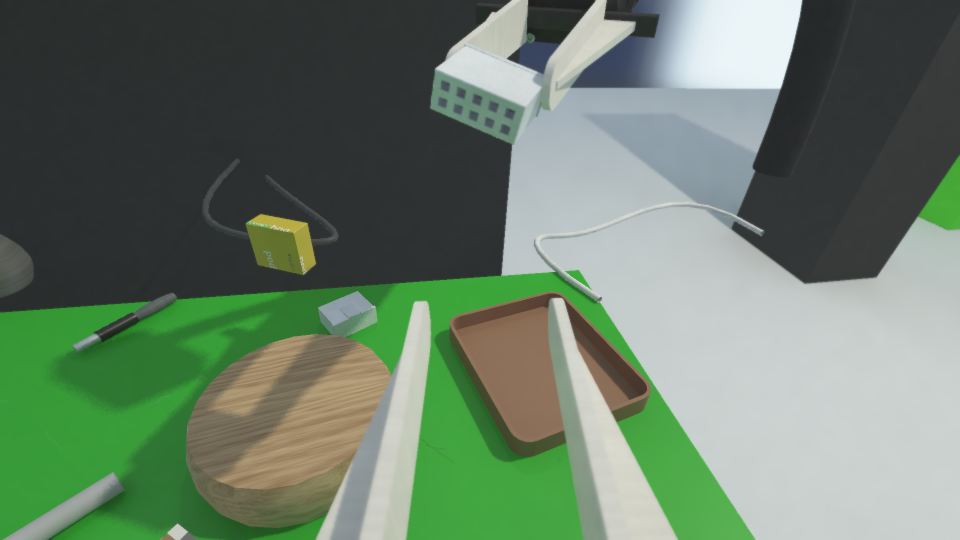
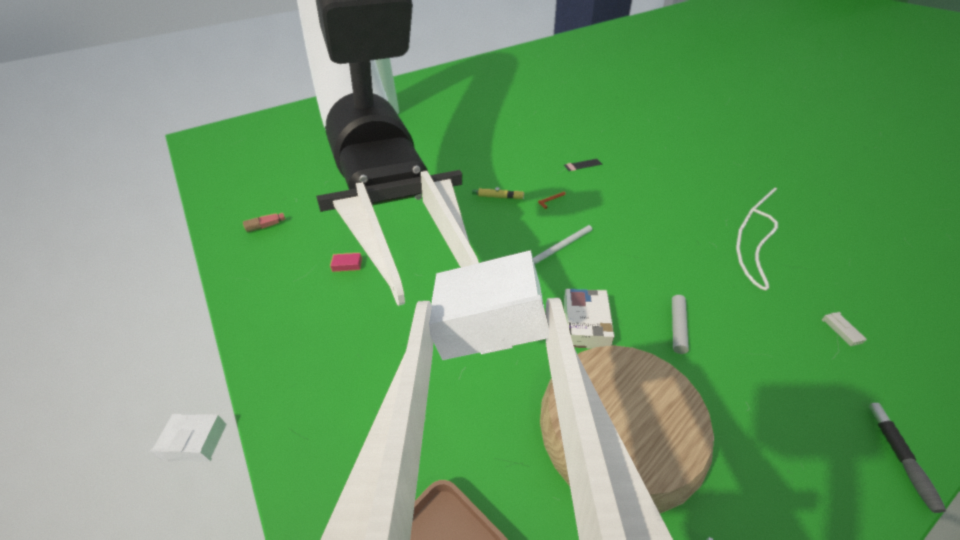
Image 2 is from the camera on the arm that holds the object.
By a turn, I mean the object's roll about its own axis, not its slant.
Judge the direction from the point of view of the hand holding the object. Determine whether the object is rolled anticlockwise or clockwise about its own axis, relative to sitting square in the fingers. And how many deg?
anticlockwise, 15.1°

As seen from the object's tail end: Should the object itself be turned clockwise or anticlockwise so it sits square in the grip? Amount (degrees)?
clockwise, 15.1°

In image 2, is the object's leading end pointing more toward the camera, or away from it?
away
